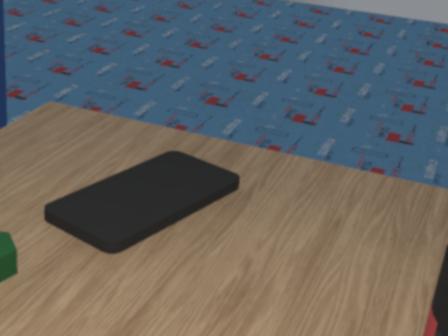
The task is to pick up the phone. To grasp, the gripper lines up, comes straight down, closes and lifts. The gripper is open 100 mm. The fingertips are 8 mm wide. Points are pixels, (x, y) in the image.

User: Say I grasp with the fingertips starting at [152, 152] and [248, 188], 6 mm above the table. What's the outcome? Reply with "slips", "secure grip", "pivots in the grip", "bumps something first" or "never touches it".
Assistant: secure grip
